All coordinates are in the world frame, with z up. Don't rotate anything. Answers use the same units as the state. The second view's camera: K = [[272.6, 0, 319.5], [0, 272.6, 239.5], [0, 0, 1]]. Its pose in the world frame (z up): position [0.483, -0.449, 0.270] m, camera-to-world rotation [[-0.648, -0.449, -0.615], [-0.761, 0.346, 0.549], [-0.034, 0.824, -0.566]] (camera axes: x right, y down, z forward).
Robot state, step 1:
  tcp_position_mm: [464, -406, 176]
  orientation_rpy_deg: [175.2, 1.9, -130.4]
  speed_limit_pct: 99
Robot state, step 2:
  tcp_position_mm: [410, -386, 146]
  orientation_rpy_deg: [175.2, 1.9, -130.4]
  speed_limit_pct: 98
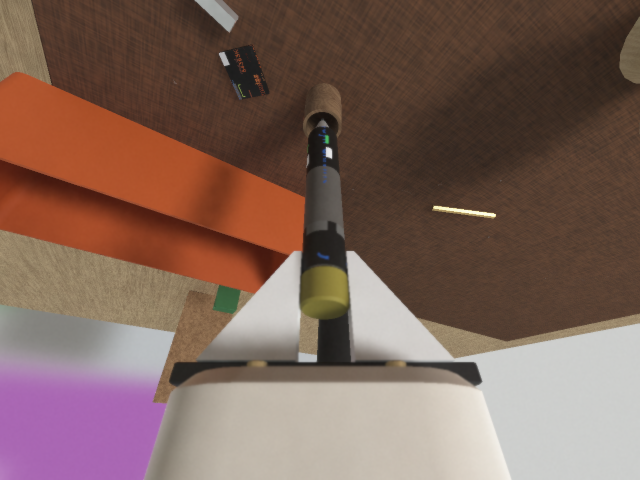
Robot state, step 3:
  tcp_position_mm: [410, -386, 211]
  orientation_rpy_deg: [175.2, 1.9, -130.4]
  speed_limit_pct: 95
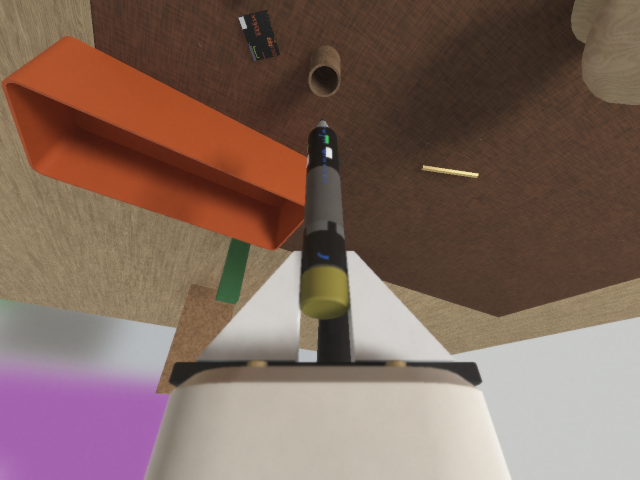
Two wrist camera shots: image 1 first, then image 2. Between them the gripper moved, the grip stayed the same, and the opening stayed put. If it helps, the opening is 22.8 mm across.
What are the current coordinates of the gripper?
[410, -386, 211]
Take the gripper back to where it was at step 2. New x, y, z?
[410, -386, 146]
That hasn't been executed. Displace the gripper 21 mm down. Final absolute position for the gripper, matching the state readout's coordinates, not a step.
[410, -386, 190]
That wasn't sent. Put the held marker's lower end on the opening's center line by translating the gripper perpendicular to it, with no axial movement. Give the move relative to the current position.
[-5, 4, 0]
